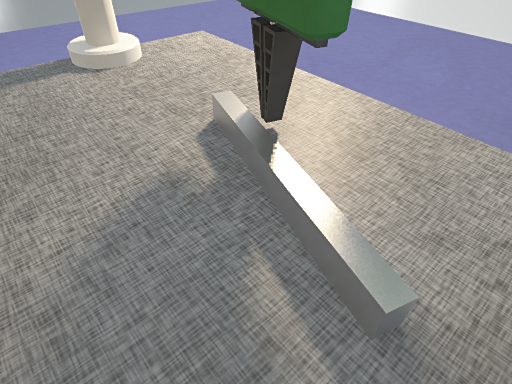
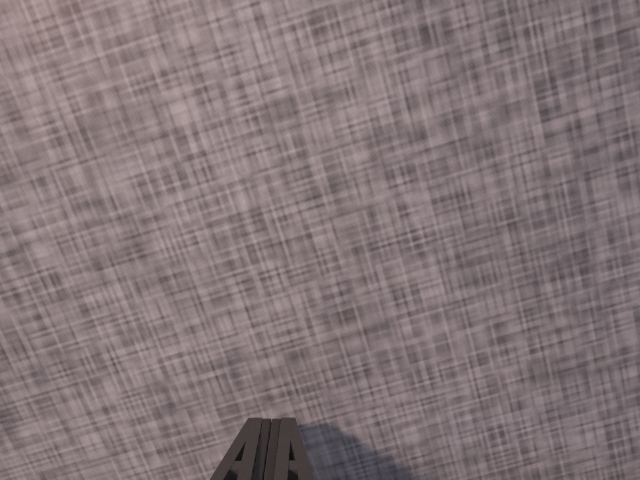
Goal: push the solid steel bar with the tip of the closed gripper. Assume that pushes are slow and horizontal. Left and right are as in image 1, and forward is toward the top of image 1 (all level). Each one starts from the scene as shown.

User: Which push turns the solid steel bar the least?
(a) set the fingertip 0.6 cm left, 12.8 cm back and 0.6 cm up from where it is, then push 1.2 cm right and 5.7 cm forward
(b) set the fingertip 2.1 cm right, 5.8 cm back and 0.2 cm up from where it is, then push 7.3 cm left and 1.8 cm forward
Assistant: (a)

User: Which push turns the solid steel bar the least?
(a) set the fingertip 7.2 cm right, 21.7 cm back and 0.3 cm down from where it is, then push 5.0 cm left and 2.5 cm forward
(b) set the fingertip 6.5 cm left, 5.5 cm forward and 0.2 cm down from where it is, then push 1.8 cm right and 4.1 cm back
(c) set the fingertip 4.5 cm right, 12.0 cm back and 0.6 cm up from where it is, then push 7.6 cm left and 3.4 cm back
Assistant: (b)

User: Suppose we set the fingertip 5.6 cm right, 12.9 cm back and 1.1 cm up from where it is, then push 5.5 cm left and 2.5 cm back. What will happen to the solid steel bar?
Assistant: It slides, and turns clockwise by about 20° (seen from above).
